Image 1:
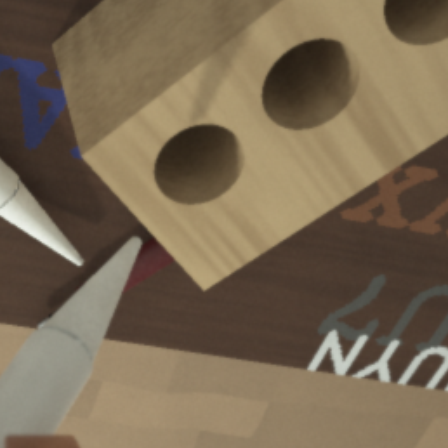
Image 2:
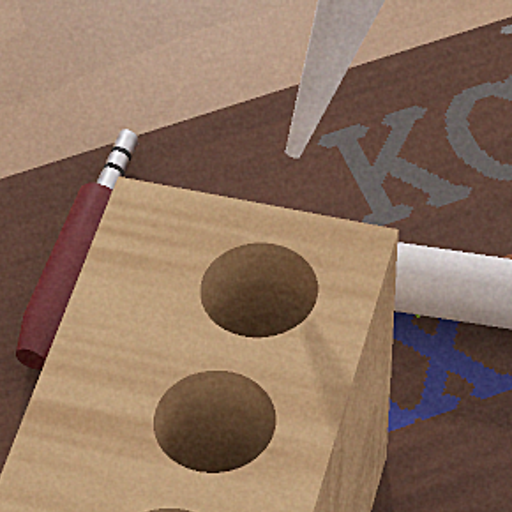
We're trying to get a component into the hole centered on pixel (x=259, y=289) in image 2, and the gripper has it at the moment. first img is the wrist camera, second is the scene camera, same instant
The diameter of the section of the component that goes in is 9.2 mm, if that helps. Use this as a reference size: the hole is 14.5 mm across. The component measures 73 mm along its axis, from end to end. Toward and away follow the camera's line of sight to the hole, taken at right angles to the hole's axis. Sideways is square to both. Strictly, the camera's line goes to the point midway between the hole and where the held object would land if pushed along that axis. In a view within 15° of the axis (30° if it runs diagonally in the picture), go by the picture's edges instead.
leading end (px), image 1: [136, 241]
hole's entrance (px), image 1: [199, 165]
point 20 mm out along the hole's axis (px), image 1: [231, 231]
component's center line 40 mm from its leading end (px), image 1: [18, 417]
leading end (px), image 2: [292, 154]
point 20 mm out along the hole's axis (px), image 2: [252, 175]
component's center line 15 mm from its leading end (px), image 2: [336, 35]
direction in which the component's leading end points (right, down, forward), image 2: [-0.33, 0.73, 0.60]
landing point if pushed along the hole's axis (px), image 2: [293, 205]
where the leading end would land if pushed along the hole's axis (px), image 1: [127, 212]

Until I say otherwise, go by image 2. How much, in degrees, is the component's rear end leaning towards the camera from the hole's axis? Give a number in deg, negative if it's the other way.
-25.0

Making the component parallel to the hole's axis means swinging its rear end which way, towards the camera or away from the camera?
towards

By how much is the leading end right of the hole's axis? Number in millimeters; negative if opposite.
4.7

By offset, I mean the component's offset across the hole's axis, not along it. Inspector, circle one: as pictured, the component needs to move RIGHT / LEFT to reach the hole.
Left

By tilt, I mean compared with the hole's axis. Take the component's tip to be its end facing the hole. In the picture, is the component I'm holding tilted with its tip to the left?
Yes

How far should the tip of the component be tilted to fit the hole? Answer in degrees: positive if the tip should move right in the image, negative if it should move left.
+21.6°

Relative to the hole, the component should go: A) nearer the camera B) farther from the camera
A

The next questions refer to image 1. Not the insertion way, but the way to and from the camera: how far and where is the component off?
3.0 mm too far from the camera

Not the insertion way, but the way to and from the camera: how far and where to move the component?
3.0 mm closer to the camera
